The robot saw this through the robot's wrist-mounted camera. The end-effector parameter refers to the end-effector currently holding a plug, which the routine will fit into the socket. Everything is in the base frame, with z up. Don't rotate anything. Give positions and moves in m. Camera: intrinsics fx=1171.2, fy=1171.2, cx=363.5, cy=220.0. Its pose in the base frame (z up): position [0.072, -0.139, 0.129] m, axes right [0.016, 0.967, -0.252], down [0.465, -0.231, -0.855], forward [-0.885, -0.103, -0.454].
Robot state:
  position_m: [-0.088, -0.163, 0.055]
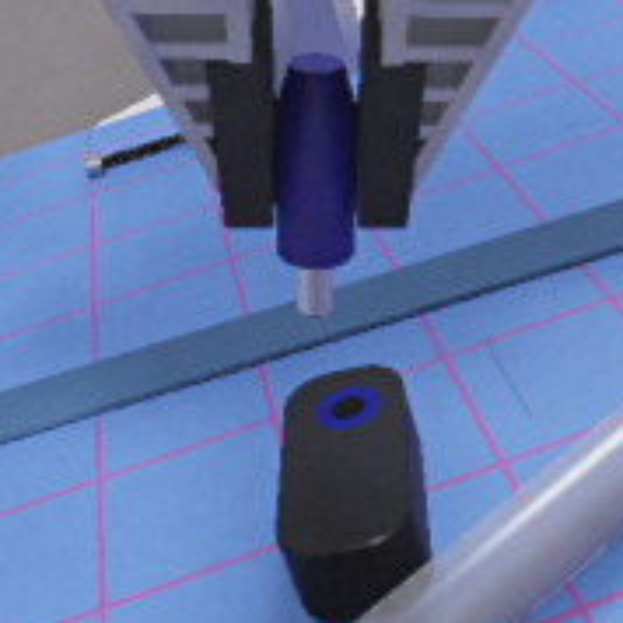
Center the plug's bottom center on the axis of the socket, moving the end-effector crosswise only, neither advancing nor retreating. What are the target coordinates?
[-0.088, -0.163, 0.055]
